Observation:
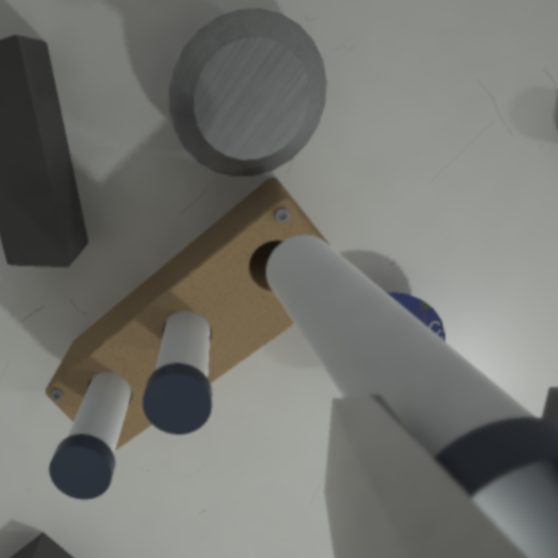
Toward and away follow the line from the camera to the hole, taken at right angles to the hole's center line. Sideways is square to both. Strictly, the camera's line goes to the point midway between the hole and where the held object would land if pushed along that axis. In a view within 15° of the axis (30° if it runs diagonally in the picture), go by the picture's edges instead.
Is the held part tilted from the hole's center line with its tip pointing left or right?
Left
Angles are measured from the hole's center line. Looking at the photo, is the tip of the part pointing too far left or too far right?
It's pointing too far left.
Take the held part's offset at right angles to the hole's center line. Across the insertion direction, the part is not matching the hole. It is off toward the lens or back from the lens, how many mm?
Toward the lens, 18.3 mm.
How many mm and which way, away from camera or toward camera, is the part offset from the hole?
18.3 mm toward the camera.
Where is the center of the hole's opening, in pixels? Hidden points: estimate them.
(275,266)
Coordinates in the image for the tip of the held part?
(299,268)
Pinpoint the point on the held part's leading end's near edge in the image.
(290,240)
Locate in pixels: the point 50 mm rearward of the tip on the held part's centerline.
(357,333)
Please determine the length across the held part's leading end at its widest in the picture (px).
64 px
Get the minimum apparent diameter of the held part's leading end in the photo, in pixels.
57 px
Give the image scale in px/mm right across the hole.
2.5
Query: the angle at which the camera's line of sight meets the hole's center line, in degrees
17°
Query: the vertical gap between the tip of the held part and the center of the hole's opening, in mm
69.6 mm
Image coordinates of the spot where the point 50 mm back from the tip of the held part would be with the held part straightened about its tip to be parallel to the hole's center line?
(327,334)
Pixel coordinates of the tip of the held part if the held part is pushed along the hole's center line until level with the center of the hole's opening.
(279,217)
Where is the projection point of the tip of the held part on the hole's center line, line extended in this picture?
(293,331)
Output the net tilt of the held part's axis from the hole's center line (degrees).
7°
